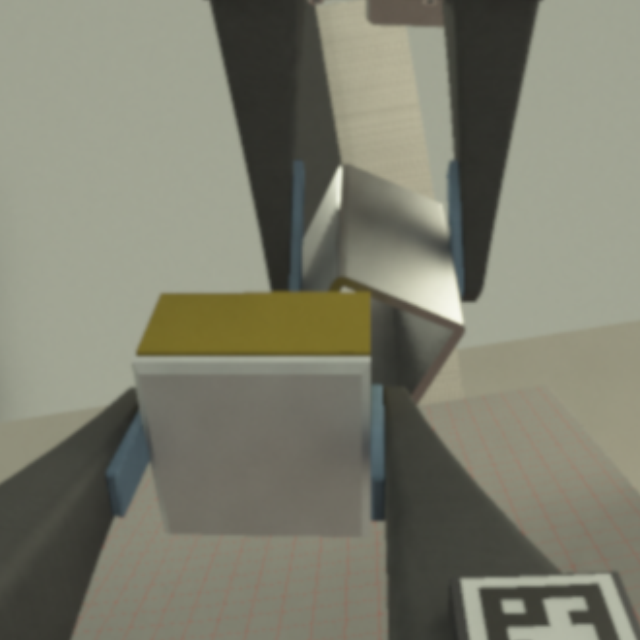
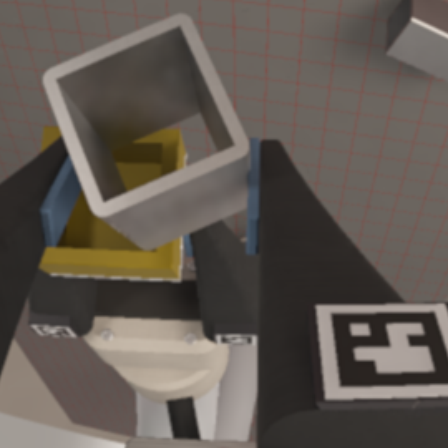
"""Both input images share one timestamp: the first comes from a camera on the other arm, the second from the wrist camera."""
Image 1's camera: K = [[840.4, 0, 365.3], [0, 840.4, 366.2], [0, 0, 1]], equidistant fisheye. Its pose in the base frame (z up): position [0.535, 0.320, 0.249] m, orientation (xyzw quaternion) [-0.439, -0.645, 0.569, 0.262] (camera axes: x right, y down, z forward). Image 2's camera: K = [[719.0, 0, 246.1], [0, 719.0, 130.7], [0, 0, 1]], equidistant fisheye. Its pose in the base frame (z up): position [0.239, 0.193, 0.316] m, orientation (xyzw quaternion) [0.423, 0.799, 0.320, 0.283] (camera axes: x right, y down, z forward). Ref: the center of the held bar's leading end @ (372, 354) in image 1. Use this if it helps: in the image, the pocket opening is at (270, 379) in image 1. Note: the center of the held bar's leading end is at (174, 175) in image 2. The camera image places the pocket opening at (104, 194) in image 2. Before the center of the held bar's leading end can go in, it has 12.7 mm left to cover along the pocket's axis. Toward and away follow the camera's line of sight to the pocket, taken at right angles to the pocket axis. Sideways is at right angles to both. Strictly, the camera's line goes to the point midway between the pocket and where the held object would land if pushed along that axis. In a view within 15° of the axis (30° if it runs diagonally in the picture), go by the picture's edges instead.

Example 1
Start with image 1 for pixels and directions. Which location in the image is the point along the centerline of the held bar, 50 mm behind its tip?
(370, 240)

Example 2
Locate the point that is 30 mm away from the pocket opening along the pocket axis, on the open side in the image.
(282, 305)

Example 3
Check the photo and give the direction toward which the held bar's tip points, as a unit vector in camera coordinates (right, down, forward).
[0.00, 0.61, -0.80]

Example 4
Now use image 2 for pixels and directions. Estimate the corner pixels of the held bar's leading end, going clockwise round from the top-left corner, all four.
(99, 147), (205, 101), (252, 205), (142, 253)

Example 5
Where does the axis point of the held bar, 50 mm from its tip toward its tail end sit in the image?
(146, 120)

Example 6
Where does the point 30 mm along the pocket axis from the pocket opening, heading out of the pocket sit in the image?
(80, 162)

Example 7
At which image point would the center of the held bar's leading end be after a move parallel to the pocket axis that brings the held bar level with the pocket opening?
(178, 188)

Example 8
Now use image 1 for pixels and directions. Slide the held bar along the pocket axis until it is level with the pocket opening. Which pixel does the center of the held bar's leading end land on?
(373, 388)

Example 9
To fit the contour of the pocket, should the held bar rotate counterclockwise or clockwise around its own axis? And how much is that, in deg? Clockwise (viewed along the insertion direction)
Clockwise, 25°

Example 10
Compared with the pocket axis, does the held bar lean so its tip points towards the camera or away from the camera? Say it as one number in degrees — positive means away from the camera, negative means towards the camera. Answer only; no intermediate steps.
+4

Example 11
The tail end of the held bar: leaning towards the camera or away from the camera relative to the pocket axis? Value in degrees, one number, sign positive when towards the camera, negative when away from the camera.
+4

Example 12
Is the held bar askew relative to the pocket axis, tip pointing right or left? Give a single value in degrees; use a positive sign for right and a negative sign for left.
+1

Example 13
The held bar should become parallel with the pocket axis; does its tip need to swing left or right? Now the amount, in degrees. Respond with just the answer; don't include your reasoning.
Left, 1°

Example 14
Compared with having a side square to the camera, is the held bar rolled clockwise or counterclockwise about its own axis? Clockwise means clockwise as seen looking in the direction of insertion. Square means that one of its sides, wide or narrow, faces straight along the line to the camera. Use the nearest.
Counterclockwise

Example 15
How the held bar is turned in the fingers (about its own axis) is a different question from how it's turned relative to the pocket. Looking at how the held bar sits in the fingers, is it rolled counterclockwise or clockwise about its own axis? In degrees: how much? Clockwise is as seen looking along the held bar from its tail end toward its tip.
Counterclockwise, 25°

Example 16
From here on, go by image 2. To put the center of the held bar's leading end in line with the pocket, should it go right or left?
Left

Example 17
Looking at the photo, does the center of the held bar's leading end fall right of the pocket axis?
Yes
